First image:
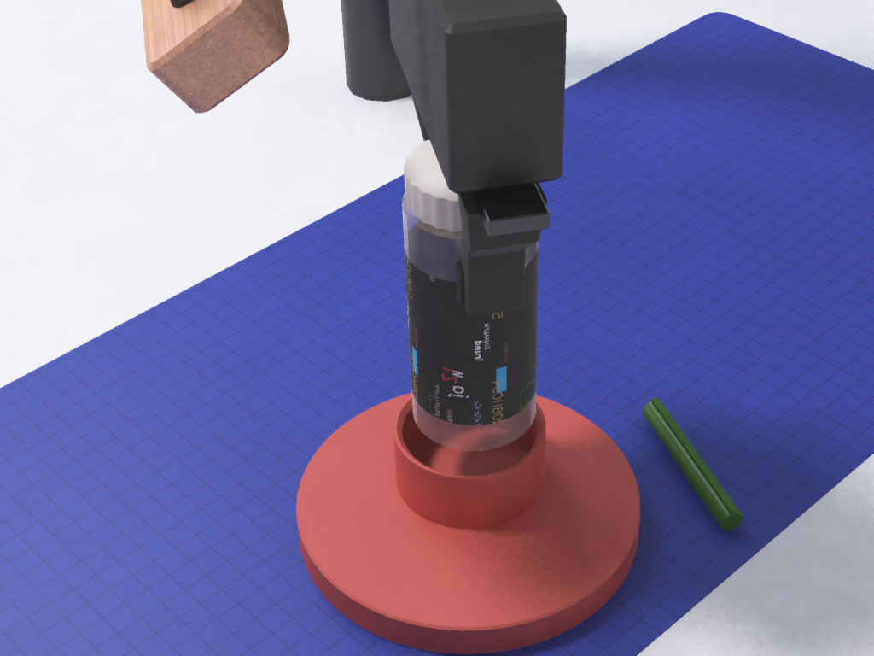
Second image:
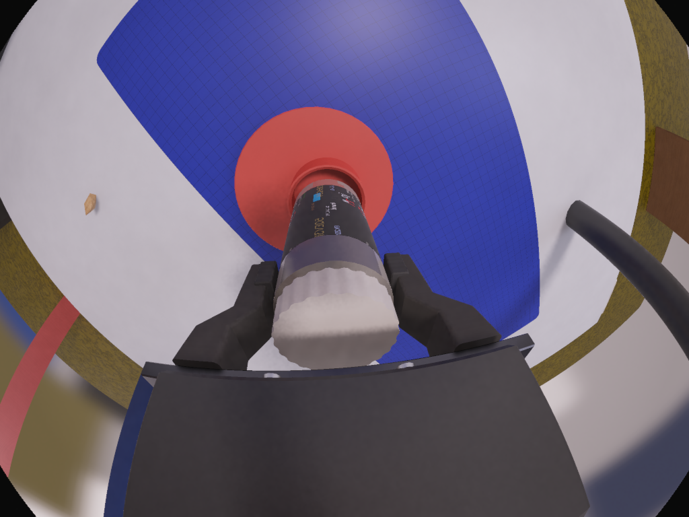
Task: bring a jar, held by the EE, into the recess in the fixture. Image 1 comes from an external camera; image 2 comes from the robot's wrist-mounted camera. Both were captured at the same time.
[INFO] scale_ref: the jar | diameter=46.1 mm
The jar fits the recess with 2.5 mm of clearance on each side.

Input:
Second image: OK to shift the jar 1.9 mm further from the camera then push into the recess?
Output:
No. That move goes the wrong way. Move the jar 1.9 mm nearer to the camera. Then slide it straight in.

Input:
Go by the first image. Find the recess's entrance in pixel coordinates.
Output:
(469, 425)

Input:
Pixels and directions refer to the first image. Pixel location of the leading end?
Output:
(474, 412)

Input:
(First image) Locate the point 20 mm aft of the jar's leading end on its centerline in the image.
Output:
(473, 372)

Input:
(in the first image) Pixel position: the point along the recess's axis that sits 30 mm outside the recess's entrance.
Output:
(468, 364)

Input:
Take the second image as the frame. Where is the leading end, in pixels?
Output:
(327, 210)

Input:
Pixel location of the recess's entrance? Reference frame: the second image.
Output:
(327, 204)

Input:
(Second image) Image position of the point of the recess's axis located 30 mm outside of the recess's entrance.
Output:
(328, 222)

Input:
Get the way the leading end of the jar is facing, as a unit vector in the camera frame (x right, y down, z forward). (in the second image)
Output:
[-0.09, -0.56, 0.82]

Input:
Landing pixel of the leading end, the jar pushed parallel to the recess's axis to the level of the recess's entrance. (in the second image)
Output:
(327, 206)

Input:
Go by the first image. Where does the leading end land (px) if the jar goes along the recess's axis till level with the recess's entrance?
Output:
(474, 424)
